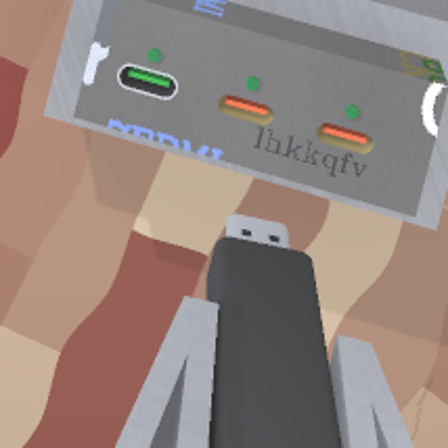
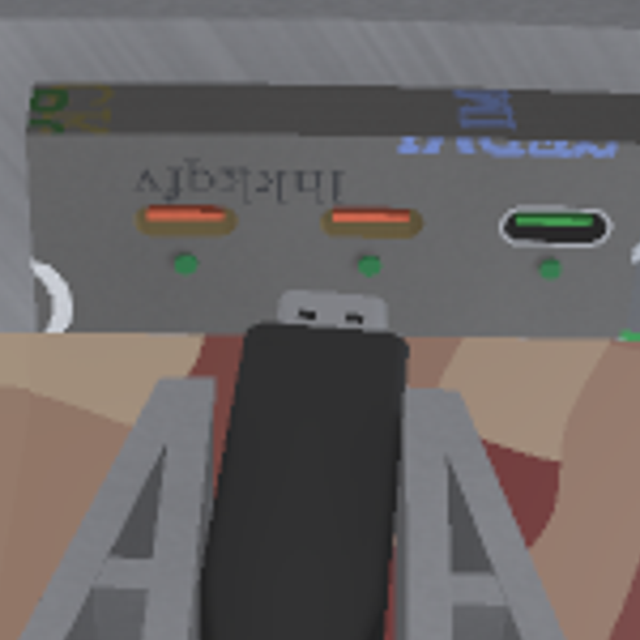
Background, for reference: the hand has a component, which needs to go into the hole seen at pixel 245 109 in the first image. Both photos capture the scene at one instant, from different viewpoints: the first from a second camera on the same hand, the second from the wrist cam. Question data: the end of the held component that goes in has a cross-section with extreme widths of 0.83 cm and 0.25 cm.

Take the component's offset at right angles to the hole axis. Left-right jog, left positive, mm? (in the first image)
3.6 mm
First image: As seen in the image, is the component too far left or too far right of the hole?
Too far right
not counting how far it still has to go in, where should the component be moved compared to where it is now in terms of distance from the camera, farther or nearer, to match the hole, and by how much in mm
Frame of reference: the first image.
nearer, 5.0 mm
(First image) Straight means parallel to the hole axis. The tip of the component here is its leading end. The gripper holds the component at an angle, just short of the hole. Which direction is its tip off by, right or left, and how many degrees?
Left, 7 degrees
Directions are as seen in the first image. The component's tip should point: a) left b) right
b
